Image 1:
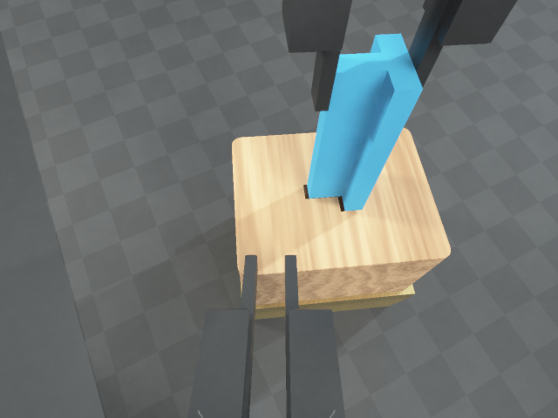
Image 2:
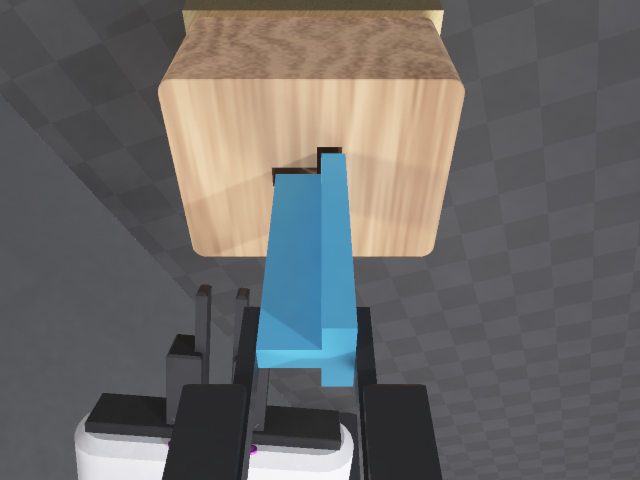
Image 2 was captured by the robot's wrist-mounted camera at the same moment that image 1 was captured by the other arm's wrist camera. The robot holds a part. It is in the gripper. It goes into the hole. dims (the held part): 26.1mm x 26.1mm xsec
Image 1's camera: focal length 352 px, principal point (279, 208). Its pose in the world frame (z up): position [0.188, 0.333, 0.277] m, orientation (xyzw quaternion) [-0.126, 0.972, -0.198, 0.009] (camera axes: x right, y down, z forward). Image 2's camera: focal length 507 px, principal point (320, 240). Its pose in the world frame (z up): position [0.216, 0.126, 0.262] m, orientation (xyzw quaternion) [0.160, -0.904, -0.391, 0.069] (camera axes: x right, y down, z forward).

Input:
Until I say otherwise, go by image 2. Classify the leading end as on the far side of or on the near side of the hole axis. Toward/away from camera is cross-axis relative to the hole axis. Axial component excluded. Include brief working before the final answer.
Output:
Image 2: leading end at (310, 182), hole at (306, 177)
Image 1: leading end at (332, 189), hole at (329, 190)
Let g be the gap along the axis, d the offset away from image 2's camera, and s the offset to the right in image 2
s ≈ 1.5 mm
In image 2 it looks 2.1 mm out along the axis: 0.57 g + 0.82 d - 0.01 s = 2.1
In image 1 it looks 0.6 mm out along the axis: 0.53 g - 0.79 d + 0.3 s = 0.6
Solving: g = 2.0 mm, d = 1.2 mm
Answer: far side

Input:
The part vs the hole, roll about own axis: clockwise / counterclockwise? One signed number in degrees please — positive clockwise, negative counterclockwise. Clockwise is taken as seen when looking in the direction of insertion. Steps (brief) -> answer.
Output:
Across its leading end, its midline runs from (276, 182) to (344, 182)
Matched to the hole, that would run from (276, 182) to (344, 182)
So it's rolled about 0°
Answer: 0
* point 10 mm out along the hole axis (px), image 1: (332, 179)
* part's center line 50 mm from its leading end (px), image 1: (352, 125)
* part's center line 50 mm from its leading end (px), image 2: (308, 276)
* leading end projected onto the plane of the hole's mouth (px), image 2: (310, 179)
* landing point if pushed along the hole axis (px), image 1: (332, 191)
